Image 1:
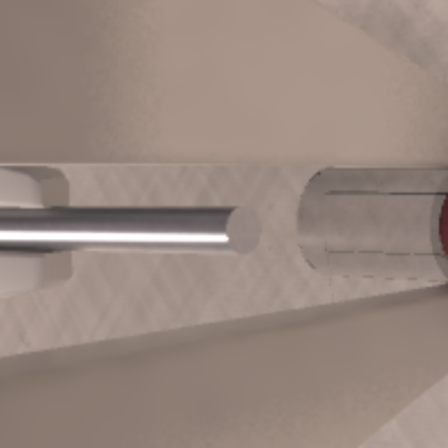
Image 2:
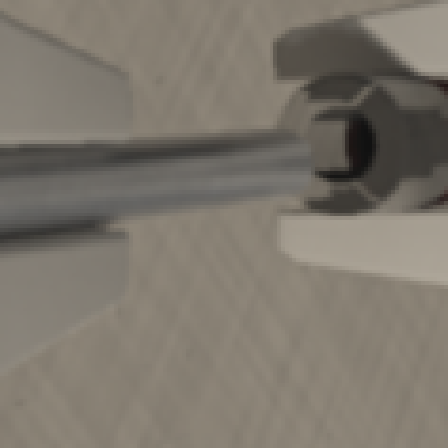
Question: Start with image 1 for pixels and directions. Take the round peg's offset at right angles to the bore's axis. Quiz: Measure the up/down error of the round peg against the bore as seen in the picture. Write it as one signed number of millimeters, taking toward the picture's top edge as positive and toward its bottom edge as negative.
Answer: -1.1 mm
